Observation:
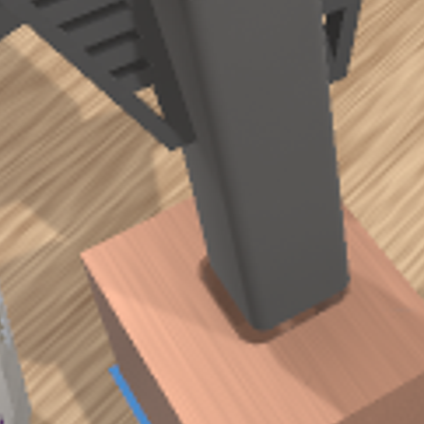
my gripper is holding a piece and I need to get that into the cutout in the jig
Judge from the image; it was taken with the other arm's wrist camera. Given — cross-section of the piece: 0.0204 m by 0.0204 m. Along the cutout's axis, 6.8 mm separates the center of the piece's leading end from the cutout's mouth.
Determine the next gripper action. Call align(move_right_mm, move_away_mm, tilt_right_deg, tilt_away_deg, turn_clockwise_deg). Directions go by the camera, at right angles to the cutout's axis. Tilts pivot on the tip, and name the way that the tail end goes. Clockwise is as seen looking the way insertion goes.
align(-1.5, 3.6, 1, 0, -1)
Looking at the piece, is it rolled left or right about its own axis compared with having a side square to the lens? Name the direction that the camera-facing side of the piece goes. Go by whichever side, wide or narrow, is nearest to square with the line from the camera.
Right
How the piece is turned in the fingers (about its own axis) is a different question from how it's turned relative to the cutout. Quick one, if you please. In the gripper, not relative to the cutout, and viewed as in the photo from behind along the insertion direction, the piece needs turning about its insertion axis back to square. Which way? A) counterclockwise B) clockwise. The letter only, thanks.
B
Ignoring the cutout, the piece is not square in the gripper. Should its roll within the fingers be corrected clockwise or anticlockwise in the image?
Clockwise
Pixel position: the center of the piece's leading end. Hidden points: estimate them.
(279, 271)
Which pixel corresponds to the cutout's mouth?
(272, 278)
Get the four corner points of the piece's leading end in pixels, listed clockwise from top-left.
(209, 259), (298, 213), (351, 283), (259, 334)
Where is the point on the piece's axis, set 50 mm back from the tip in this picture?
(246, 87)
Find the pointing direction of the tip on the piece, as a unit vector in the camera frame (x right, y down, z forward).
[0.10, 0.65, 0.75]
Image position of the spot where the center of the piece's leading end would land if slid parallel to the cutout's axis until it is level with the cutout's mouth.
(282, 292)
